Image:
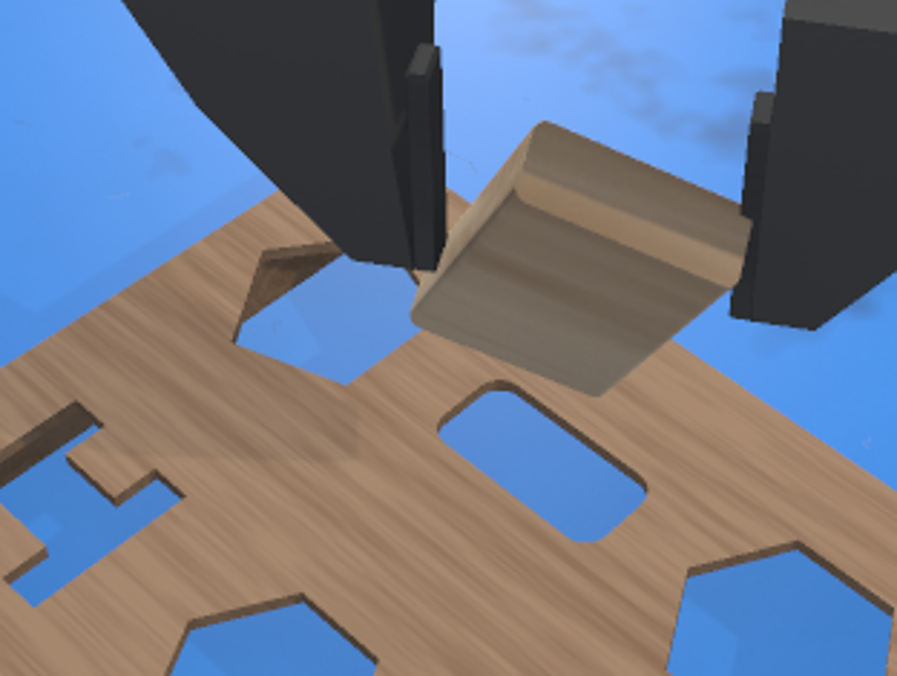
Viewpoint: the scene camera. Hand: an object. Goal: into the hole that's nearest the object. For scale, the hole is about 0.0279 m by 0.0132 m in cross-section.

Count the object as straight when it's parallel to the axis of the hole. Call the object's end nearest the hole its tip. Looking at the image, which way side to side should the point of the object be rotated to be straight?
Right

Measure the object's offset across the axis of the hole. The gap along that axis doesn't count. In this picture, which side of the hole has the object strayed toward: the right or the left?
It has strayed toward the left.

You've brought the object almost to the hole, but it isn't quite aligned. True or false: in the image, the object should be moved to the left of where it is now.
False

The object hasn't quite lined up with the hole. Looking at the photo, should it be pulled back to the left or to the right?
It should be pulled back to the right.

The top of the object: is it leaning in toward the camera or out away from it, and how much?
In toward the camera, 21.9 degrees

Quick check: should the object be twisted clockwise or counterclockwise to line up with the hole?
clockwise

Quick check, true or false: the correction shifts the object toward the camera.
False

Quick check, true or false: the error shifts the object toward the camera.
True

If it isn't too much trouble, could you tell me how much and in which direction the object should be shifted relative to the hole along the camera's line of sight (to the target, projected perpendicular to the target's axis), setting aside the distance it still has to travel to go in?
6 mm away from the camera
